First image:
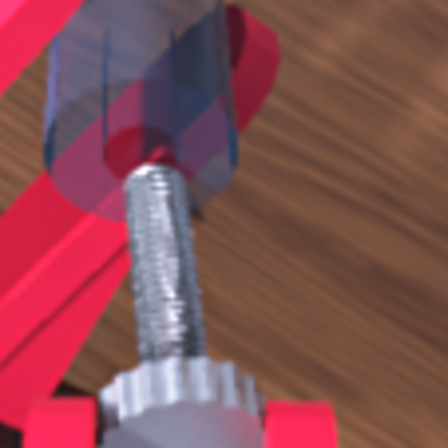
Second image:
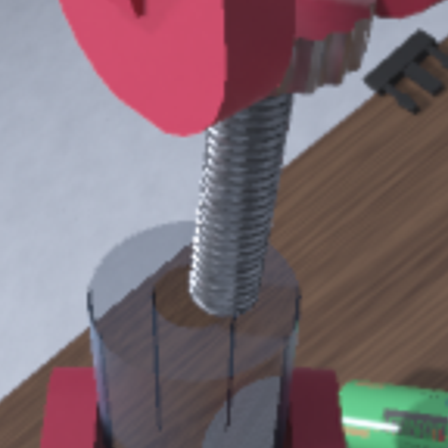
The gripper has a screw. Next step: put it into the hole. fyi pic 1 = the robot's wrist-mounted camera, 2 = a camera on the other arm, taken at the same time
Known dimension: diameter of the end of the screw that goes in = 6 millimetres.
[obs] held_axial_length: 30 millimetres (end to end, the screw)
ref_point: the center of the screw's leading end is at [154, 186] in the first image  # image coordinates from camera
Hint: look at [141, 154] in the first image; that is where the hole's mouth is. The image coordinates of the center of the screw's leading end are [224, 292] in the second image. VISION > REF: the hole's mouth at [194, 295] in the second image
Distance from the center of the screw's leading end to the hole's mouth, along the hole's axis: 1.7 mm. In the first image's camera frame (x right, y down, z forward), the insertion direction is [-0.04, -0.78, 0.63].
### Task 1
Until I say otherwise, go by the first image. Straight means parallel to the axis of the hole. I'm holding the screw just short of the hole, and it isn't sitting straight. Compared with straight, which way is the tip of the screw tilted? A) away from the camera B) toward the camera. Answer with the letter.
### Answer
B
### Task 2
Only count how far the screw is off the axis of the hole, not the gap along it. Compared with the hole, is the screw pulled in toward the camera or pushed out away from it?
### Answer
Pushed out
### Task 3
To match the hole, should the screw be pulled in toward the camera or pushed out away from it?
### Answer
Pulled in
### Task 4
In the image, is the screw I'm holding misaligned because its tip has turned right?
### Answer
No
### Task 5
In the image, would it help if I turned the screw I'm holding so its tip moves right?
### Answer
Yes
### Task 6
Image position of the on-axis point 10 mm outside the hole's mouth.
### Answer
[142, 229]
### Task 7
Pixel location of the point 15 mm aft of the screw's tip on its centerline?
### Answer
[167, 307]
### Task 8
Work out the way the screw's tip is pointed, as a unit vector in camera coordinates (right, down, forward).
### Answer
[-0.09, -0.80, 0.60]
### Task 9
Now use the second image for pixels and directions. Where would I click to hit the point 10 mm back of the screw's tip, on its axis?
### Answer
[236, 205]
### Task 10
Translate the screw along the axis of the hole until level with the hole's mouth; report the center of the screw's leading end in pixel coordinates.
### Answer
[224, 305]
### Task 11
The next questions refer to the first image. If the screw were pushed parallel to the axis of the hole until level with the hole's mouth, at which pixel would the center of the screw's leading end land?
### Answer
[154, 174]
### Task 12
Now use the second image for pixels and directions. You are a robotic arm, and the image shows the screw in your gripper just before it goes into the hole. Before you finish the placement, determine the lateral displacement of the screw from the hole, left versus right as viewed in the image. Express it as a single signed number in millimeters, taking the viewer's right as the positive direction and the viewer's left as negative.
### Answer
+3 mm
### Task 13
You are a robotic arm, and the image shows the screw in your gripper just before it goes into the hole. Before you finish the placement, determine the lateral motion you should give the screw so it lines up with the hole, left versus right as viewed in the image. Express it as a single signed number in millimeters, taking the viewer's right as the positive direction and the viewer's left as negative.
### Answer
-3 mm
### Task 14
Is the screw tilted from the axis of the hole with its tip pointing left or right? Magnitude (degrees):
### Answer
4° left
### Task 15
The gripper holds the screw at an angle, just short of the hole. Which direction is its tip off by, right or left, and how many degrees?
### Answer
Left, 4 degrees
